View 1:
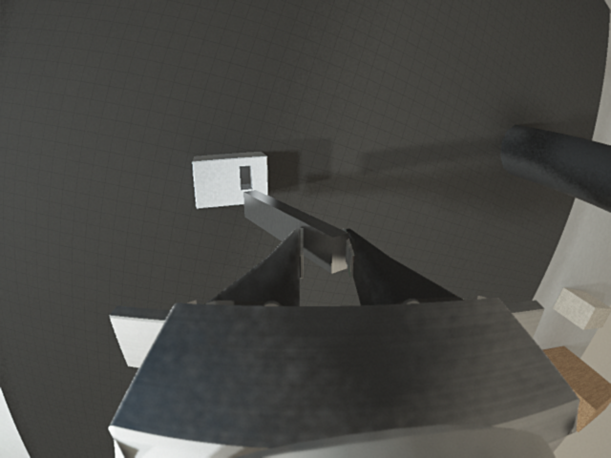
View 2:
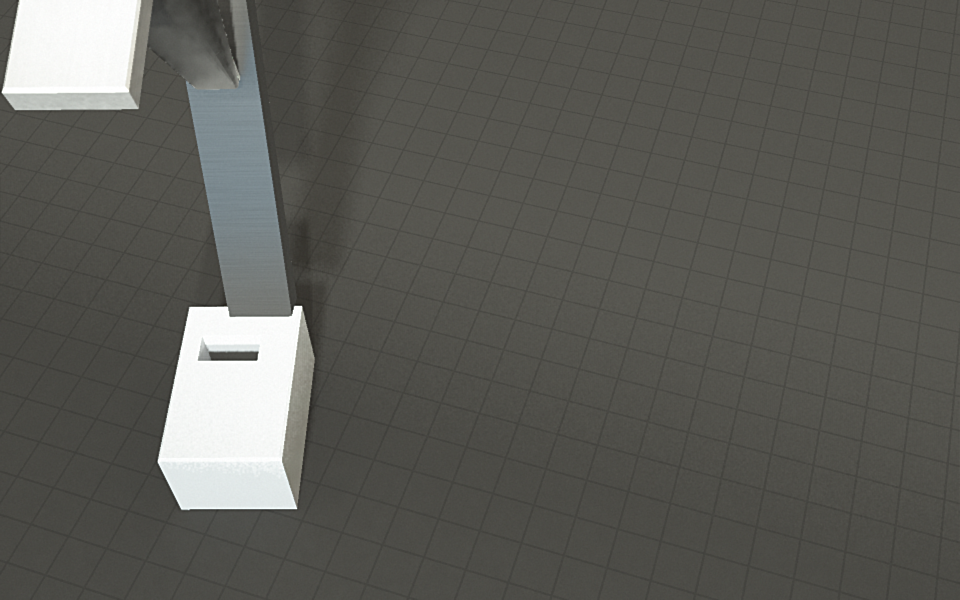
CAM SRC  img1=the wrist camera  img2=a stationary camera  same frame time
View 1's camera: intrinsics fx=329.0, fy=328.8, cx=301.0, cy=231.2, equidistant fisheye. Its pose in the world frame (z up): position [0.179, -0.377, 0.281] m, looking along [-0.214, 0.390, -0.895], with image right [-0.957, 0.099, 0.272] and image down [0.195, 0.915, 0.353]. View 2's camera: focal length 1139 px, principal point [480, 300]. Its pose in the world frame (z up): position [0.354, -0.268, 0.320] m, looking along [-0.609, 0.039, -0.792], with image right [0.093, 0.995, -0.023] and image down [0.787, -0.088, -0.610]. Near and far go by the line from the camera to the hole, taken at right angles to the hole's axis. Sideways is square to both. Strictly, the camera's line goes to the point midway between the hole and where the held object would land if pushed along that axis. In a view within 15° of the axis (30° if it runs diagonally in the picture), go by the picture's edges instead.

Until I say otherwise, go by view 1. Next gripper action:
Tilt the grasped rectangular peg's back end 17.3° left, pivoting on its tip. Move the grasped rectangular peg 13.0 mm toward the top of the picture. Then guide it straight in.
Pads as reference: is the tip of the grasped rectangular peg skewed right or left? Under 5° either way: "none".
Left
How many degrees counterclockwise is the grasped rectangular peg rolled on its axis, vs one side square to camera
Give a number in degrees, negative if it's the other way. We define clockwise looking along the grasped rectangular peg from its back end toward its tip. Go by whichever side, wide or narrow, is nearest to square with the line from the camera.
35.7
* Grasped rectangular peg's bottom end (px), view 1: [250, 203]
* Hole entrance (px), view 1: [246, 177]
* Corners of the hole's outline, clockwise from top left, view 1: [239, 166], [252, 165], [253, 189], [240, 190]
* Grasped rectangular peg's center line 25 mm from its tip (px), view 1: [267, 213]
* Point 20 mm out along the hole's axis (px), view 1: [249, 184]
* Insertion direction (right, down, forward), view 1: [-0.27, -0.35, 0.90]
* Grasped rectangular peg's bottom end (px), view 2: [263, 307]
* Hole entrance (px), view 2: [229, 347]
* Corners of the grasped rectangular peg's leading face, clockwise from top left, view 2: [235, 298], [296, 298], [292, 316], [229, 317]
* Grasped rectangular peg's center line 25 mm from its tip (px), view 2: [250, 228]
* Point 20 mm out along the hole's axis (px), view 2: [215, 305]
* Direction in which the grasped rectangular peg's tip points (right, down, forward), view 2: [0.02, 0.82, 0.57]
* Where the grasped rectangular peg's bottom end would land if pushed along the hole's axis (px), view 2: [275, 348]
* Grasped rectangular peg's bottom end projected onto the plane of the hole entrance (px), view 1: [246, 195]
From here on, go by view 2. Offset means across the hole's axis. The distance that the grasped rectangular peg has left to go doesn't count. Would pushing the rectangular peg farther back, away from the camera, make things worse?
No
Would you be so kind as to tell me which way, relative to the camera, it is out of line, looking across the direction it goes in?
Toward the camera
